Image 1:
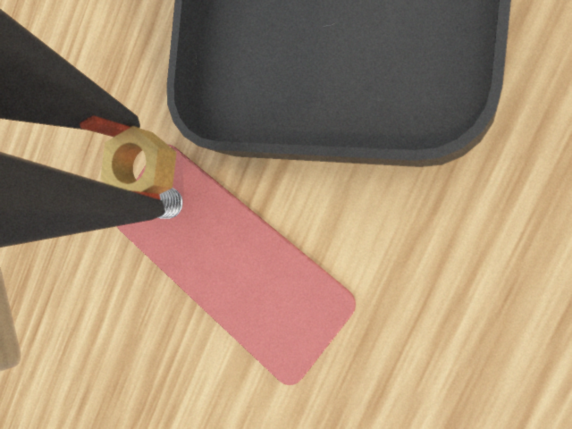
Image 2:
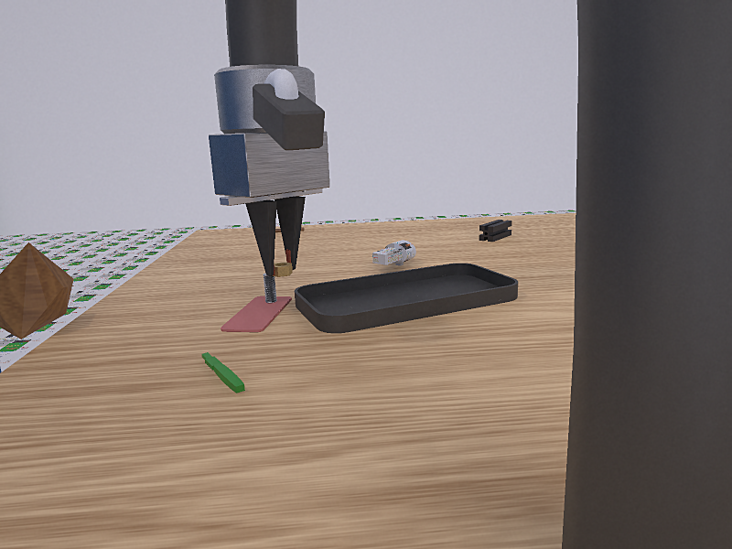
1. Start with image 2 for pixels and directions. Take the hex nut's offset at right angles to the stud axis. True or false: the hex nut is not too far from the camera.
True
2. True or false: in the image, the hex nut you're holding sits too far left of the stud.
False
